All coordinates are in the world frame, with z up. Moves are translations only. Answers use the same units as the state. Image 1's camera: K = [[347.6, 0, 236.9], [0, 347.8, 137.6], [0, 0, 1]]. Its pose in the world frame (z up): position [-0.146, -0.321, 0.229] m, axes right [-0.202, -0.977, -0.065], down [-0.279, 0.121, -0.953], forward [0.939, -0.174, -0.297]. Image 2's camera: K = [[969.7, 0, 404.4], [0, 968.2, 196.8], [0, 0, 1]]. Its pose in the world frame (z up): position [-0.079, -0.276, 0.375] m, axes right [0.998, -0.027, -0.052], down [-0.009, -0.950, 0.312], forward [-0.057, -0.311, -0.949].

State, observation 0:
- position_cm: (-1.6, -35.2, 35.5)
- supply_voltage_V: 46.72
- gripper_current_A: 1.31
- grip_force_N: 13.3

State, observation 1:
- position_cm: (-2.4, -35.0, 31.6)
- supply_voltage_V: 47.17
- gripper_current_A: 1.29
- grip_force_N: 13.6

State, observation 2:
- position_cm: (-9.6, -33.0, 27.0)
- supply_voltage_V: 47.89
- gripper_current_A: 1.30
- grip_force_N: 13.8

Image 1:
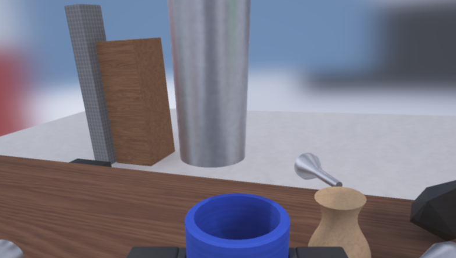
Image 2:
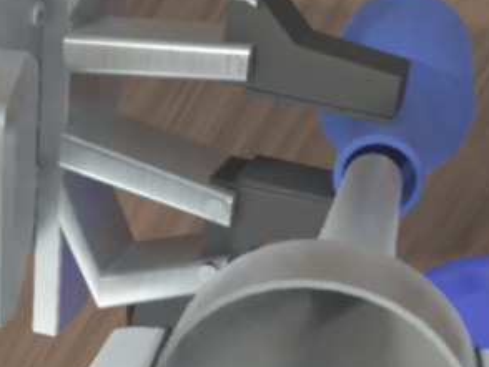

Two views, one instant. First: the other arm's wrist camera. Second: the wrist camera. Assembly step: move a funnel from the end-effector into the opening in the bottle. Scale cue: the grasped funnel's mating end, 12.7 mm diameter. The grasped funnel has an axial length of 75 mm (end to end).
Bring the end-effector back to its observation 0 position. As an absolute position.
(-1.6, -35.2, 35.5)
